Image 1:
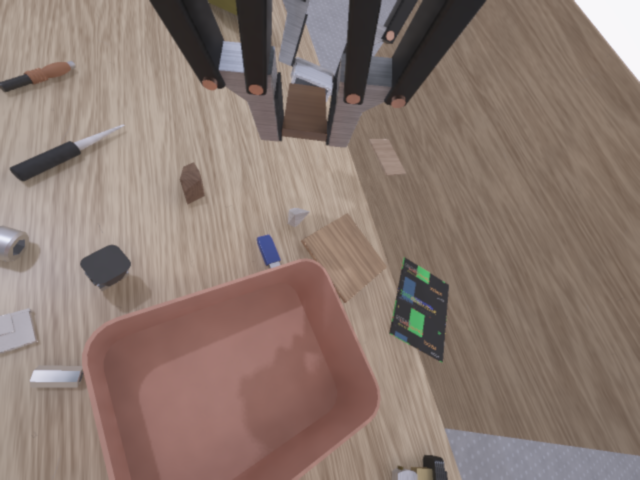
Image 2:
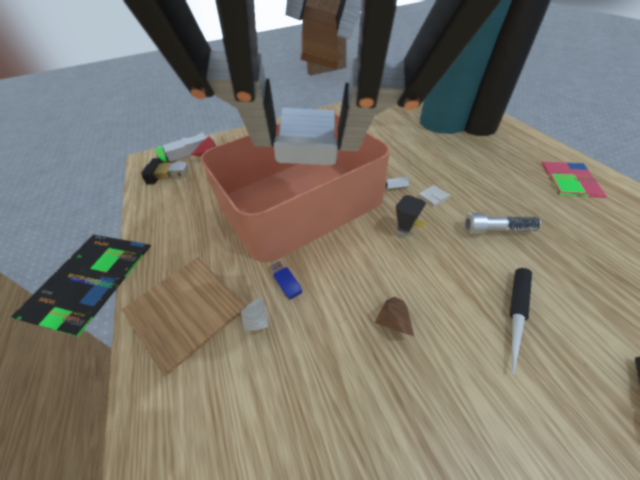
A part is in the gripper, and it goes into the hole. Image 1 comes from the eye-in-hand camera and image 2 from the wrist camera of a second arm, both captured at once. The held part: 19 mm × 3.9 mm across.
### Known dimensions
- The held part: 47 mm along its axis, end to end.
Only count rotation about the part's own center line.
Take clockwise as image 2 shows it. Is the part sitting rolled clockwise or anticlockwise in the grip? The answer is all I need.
anticlockwise
